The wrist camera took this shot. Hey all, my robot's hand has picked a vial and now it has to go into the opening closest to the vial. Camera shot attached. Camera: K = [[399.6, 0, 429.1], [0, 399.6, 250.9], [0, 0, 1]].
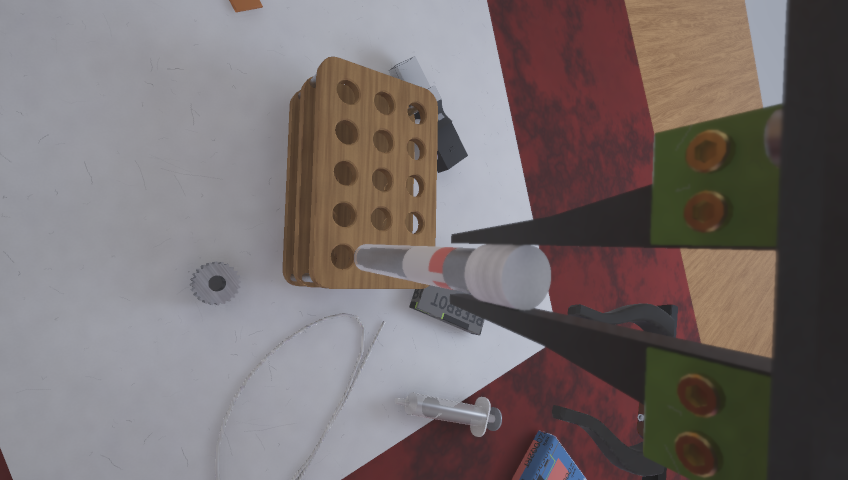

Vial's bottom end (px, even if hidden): (366, 257)
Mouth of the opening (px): (343, 256)
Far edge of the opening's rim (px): (354, 255)
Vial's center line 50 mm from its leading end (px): (415, 263)
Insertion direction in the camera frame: [-0.58, 0.04, 0.81]
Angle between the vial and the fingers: 0 degrees
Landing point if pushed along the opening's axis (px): (339, 259)
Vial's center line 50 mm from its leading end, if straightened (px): (429, 252)
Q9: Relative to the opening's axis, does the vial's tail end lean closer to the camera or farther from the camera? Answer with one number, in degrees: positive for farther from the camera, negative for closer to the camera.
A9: -7
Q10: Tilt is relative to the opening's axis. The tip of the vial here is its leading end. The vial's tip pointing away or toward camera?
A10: away
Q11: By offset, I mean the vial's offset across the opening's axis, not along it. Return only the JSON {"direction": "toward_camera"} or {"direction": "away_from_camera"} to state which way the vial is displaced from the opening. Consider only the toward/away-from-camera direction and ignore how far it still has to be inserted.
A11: {"direction": "toward_camera"}
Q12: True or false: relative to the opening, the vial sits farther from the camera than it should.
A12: False
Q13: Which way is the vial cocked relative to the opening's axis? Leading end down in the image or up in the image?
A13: Up
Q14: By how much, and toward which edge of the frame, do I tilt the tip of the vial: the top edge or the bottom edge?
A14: 4° toward the bottom edge
